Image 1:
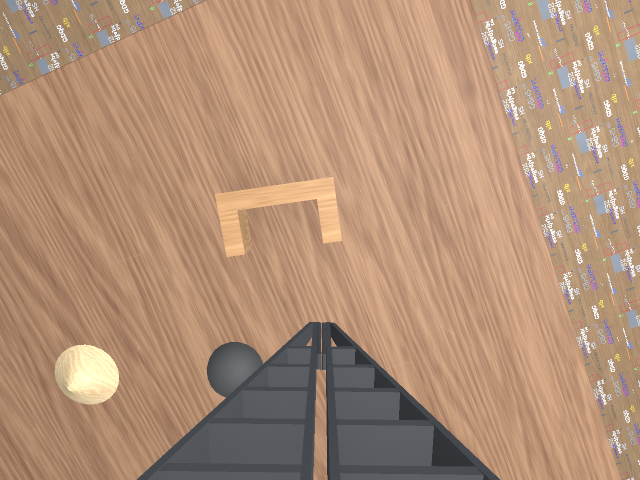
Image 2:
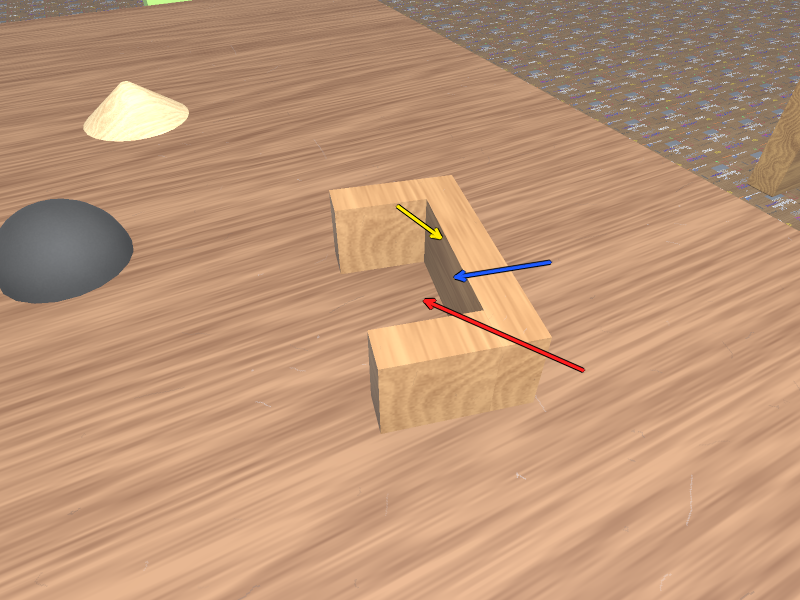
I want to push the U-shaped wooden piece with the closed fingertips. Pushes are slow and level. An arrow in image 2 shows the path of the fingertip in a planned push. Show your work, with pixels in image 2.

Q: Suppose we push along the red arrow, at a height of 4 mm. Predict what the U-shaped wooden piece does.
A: Center of mass: [439, 283]
Path: [582, 370] to [425, 300]
The line of the push goes through the center of mass.
The fingertip meets that side 47° from head-on, so it slides along it, and the force ends up left of the center of mass.
That turns it clockwise.
Answer: It slides, and turns clockwise by about 10° (seen from above).
